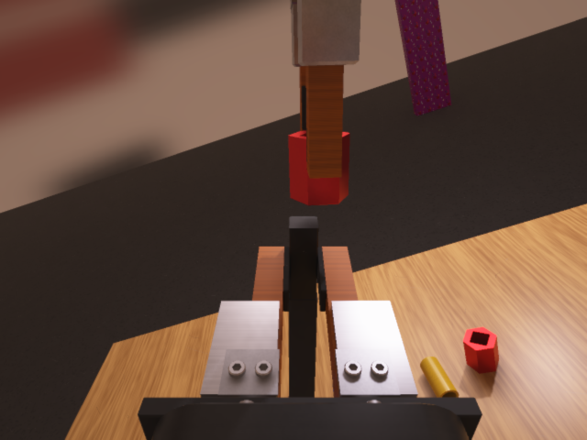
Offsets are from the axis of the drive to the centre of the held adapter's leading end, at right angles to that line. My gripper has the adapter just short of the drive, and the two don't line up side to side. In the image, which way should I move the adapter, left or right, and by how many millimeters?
Left, 6.8 mm
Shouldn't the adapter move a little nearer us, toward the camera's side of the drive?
Yes
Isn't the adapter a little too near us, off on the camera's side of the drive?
No
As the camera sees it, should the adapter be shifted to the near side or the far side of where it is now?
the near side
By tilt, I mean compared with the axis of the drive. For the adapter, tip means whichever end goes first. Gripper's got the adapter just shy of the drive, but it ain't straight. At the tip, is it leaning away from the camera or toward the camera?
Toward
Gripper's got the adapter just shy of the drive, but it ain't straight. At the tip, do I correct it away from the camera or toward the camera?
Away
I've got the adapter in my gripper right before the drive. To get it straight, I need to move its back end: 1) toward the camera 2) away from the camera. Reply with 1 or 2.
1
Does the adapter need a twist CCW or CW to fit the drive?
It needs a 25° twist CCW.
